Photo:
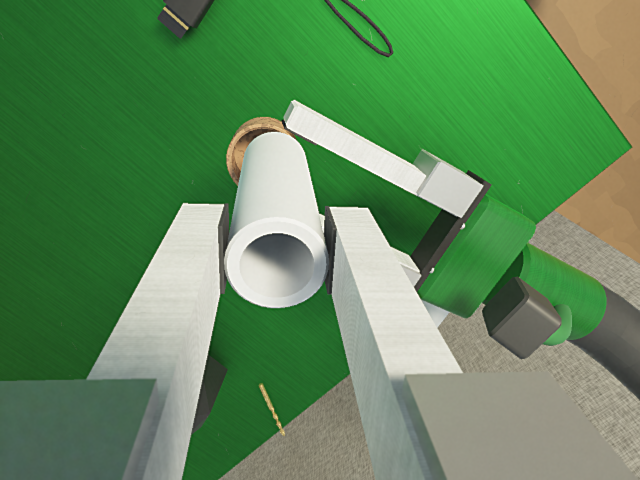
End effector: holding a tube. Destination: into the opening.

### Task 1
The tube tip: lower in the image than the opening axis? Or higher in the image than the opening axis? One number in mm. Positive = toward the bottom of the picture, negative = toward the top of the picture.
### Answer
-3
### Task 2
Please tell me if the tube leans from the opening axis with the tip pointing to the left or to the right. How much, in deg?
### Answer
left, 1 degree
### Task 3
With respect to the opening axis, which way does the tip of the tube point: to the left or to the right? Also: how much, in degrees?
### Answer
left, 1 degree
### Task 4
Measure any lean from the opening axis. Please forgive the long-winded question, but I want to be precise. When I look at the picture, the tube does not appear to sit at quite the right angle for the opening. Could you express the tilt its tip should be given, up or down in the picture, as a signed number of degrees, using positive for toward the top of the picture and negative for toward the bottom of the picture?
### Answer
-3°
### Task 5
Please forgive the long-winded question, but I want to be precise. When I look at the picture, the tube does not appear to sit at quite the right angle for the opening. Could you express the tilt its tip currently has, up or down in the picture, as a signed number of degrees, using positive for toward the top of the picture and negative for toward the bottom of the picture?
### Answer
+3°
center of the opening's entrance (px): [263, 161]
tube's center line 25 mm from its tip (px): [275, 180]
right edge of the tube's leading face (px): [306, 162]
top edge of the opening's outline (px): [262, 129]
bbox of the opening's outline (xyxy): [231, 129, 295, 192]
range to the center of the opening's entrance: 24.5 cm
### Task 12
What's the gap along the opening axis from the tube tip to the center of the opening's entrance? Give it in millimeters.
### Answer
Unclear when looking along the axis: roughly 2 to 27 mm. A look from the side would settle it.
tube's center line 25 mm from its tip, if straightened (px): [274, 177]
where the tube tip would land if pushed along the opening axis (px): [275, 155]
